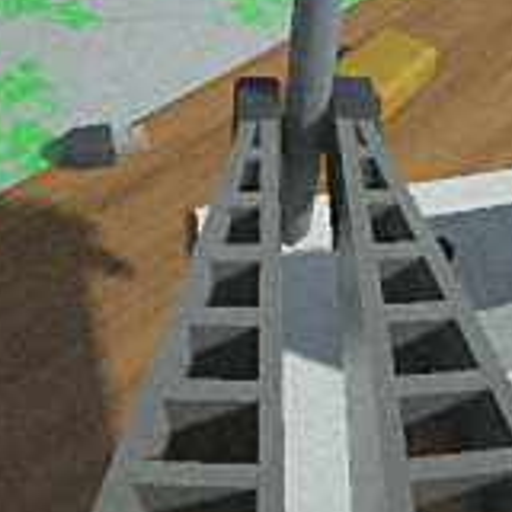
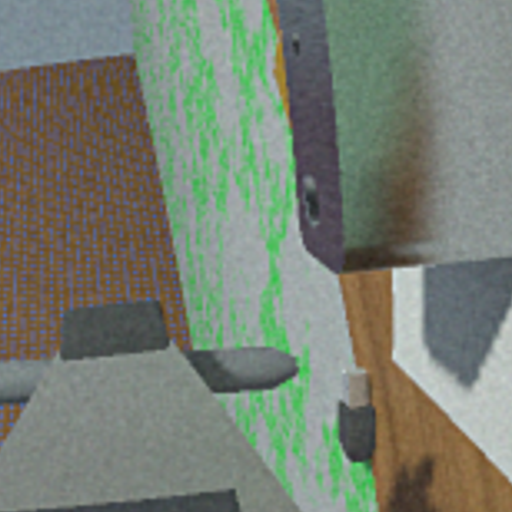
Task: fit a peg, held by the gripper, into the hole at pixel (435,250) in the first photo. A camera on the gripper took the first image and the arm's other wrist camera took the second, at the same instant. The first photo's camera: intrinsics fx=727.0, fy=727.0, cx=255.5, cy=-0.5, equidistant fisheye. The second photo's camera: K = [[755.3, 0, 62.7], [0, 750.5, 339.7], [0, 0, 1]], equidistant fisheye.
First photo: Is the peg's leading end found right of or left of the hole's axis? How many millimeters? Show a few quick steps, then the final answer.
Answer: Tip at (289, 241), hole at (435, 250)
Gap along the axis ≈ 3.1 mm
Pushed straight in, it lands at (289, 248)
Its miss has a component of 145.1 px left
Scale that way ≈ 4.0 px/mm
Offset = 145.1 / 4.0 = 36.3 mm
Answer: 36.3 mm left

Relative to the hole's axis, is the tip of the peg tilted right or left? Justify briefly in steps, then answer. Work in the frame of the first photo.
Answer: Tip at (289, 241)
50 mm back along its center line: (308, 83)
If it were straight, that would be at (294, 82)
The difference has a component of 14.4 px right
At about 4.94 px/mm, that's 14.4 / 4.94 = 2.9 mm
Its back end leans asin(2.9 / 50) = 3° that way, so its tip points left
Answer: Left
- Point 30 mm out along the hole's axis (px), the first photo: (455, 166)
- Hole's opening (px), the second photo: (310, 200)
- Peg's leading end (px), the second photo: (296, 366)
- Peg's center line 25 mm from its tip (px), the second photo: (179, 373)
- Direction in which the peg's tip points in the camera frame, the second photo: [1.00, -0.06, -0.07]
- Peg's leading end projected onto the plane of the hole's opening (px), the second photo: (310, 364)

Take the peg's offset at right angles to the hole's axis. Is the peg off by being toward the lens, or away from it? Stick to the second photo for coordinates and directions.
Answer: Away from the lens, 16.3 mm.
